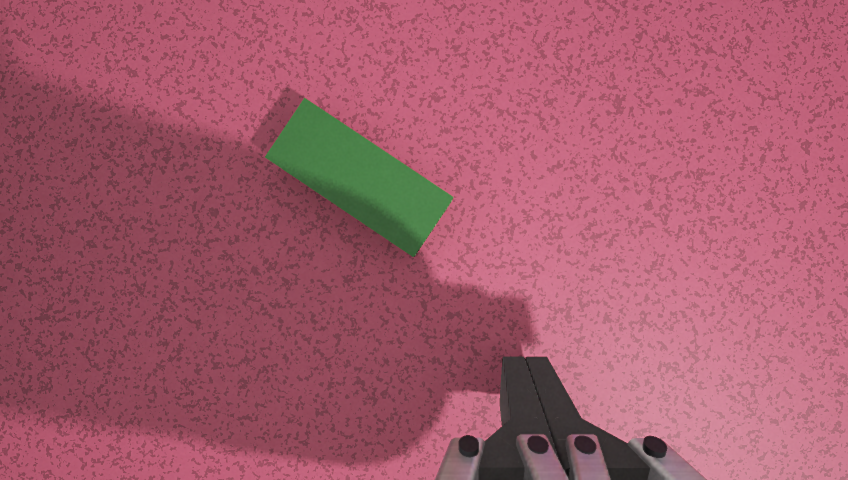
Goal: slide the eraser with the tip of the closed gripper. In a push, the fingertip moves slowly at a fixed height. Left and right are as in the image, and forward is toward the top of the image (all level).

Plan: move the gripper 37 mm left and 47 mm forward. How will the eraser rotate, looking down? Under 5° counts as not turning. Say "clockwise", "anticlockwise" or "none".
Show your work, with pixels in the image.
The push goes from (522, 381) to (403, 231).
In the image, it goes mostly up.
The center of mass is at (362, 180).
The push's line passes through the center of mass.
Pushing up, through the center of mass, slides it with almost no turn.
Answer: none
